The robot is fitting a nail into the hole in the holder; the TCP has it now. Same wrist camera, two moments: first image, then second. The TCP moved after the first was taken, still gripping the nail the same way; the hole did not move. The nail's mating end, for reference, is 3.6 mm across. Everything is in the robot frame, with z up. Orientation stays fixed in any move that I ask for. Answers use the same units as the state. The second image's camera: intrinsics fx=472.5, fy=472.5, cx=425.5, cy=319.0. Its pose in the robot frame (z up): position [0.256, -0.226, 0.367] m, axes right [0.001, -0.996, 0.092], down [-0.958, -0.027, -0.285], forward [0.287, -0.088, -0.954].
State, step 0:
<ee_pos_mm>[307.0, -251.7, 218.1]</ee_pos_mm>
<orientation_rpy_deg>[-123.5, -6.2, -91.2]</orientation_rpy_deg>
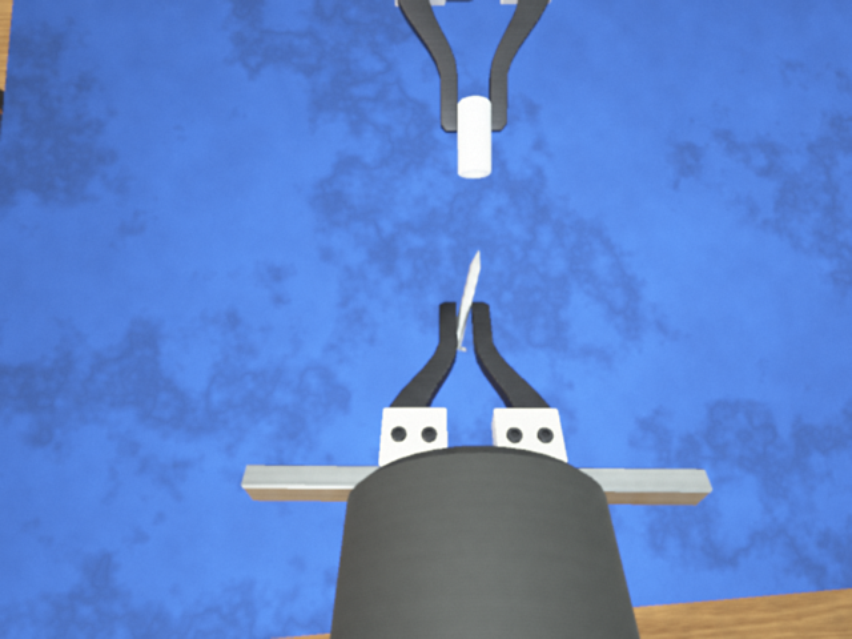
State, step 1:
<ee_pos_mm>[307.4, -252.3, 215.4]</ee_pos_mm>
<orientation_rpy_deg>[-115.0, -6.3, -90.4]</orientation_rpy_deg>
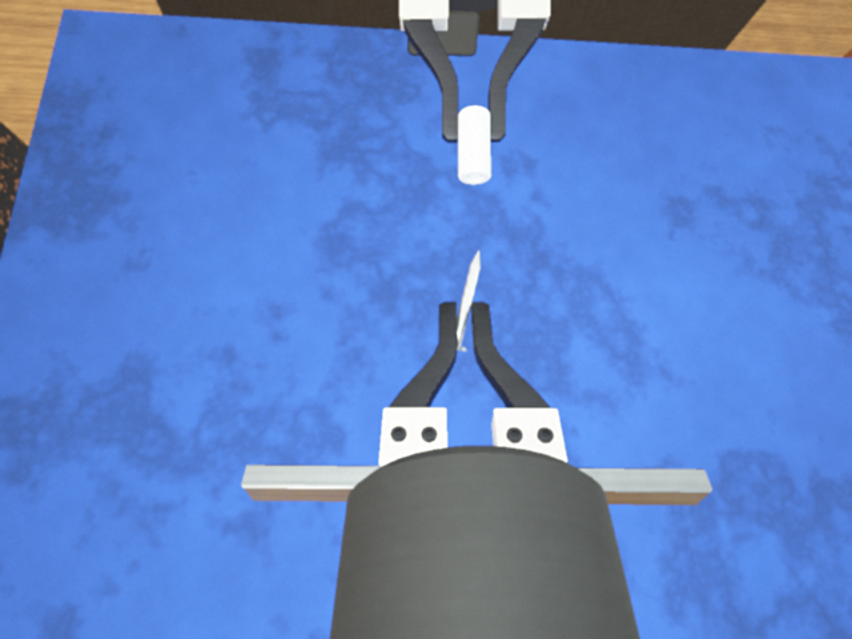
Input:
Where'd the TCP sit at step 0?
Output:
[307.0, -251.7, 218.1]
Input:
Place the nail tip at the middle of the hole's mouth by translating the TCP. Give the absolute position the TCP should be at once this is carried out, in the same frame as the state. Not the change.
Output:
[333.6, -250.9, 219.2]
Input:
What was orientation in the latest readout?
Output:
[-115.0, -6.3, -90.4]
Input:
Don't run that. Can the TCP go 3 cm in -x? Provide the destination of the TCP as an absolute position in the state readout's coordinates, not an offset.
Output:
[277.4, -252.3, 215.4]
